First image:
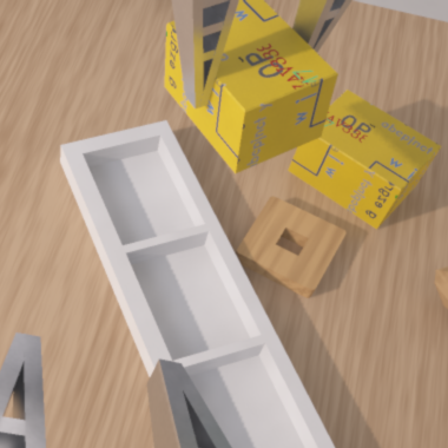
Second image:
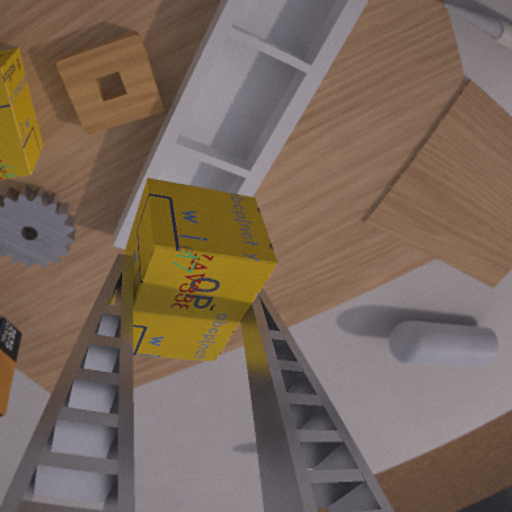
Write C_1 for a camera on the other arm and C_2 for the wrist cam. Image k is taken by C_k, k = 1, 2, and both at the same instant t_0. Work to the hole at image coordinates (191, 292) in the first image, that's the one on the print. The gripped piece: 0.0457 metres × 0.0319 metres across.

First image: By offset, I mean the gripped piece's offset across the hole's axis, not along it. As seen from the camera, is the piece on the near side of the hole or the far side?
far
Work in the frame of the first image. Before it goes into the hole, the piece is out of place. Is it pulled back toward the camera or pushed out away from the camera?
Pushed out
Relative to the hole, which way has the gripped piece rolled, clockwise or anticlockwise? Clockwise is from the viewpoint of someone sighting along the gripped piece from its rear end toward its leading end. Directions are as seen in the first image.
anticlockwise
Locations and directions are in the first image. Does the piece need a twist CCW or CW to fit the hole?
It needs a 7° twist CW.
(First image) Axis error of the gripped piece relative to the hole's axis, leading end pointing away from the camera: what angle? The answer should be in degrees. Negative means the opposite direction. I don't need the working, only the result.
0
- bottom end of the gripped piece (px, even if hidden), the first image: (239, 112)
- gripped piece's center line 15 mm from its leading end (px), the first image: (245, 76)
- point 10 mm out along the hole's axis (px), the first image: (195, 278)
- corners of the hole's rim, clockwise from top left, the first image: (125, 253), (208, 231), (261, 334), (172, 360)
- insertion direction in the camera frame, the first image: [-0.02, 0.49, 0.87]
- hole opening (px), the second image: (240, 107)
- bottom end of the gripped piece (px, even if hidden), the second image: (179, 244)
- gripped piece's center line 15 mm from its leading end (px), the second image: (184, 281)
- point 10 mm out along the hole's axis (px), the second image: (244, 117)
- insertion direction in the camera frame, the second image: [-0.04, -0.63, 0.77]
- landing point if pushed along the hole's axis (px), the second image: (170, 149)
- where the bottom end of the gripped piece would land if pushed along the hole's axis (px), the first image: (206, 223)
